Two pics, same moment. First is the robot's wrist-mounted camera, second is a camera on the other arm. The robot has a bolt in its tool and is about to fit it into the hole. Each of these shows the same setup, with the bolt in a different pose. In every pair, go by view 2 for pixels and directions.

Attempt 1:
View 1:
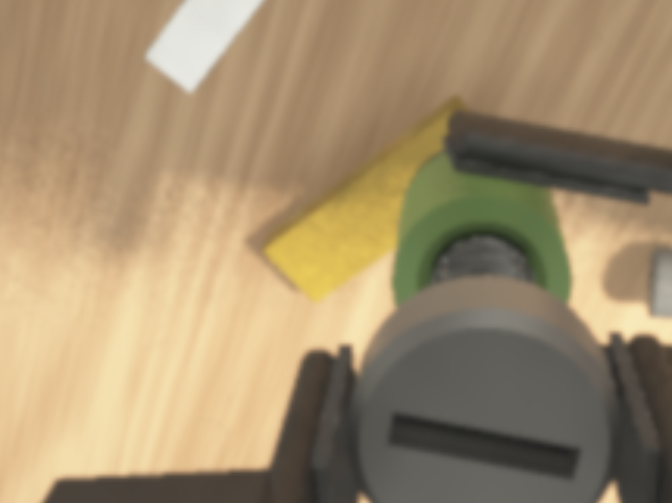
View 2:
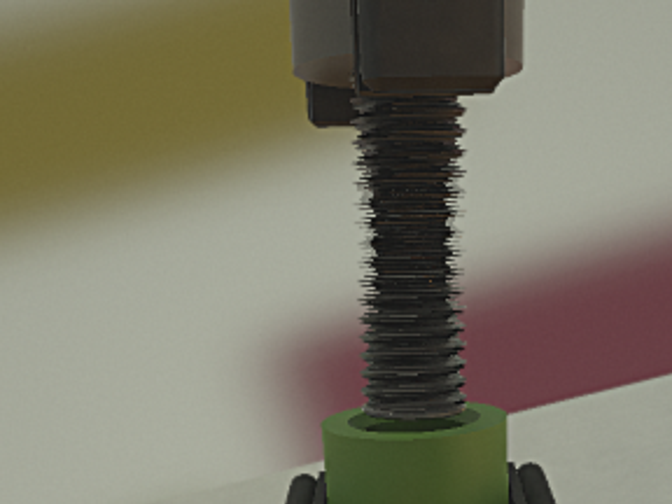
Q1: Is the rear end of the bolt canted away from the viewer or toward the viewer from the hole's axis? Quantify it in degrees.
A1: away, 1°

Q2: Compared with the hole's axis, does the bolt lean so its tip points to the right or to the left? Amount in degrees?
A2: left, 2°

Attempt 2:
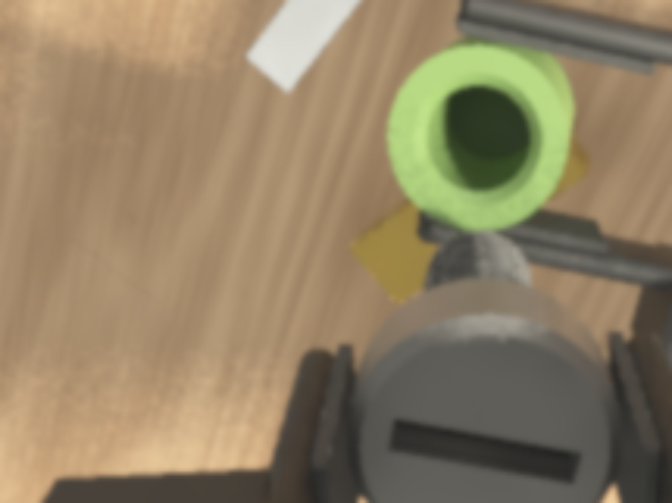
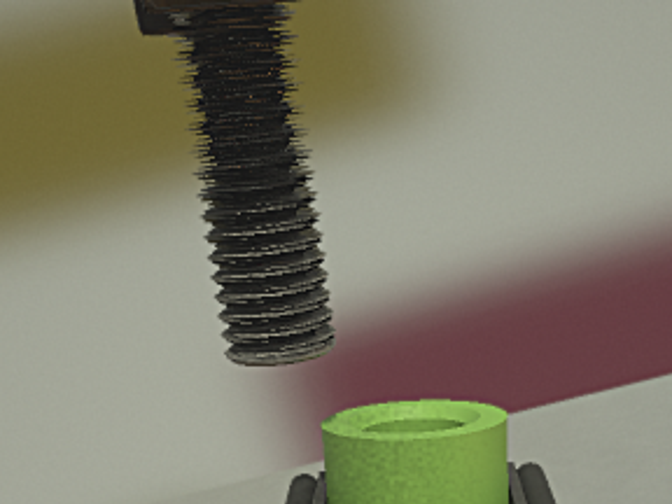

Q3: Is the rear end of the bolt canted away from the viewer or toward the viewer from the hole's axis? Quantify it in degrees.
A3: toward, 7°

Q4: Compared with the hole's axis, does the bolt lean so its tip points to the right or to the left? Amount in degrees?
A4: right, 3°

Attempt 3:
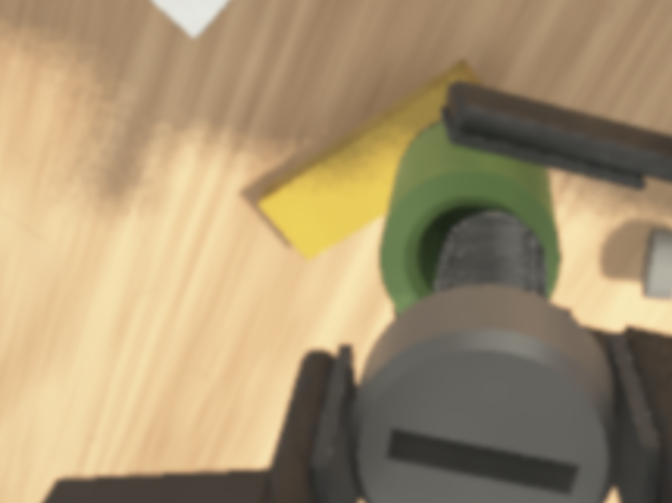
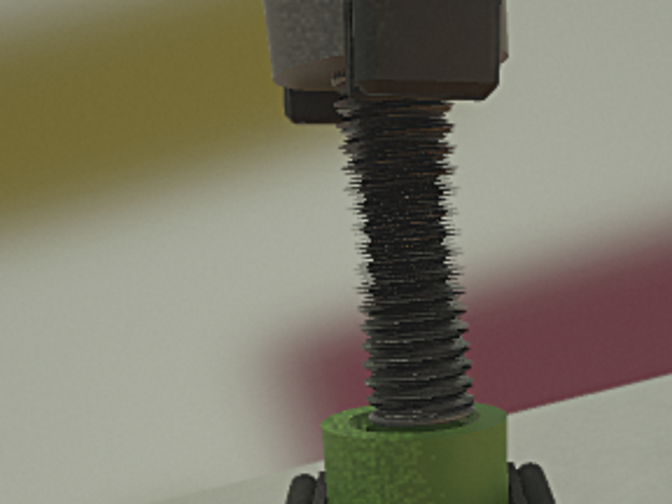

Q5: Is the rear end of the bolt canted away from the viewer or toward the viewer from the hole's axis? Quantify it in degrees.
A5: away, 1°

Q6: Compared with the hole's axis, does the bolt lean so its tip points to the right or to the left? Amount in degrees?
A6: right, 3°

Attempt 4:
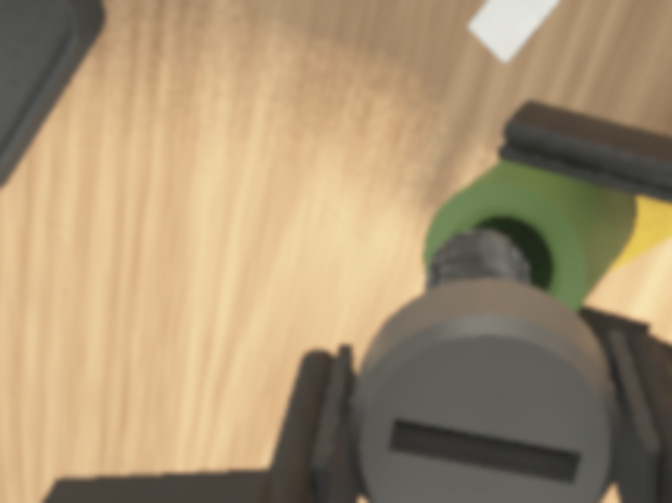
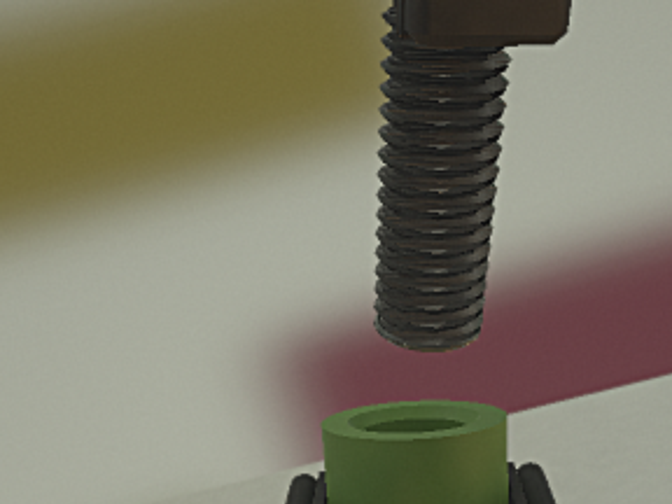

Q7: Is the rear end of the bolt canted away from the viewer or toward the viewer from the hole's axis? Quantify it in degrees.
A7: toward, 20°

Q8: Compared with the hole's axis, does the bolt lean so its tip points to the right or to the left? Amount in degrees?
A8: left, 6°
